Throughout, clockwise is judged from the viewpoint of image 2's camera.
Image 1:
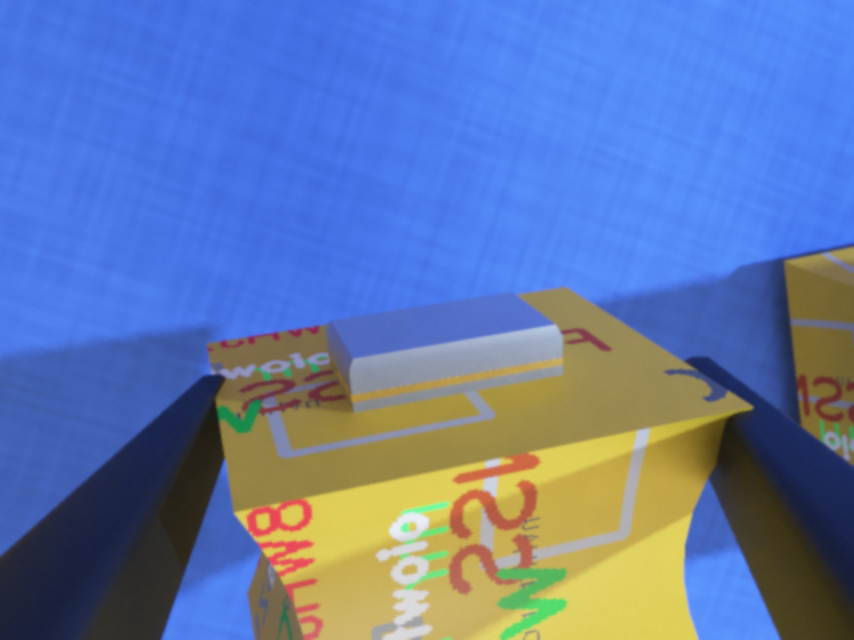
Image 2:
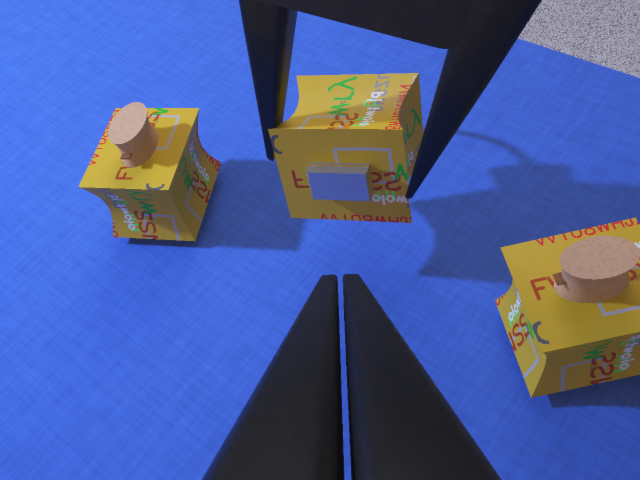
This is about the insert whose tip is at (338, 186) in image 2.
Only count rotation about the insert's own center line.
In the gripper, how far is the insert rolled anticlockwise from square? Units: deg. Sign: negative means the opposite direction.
+17
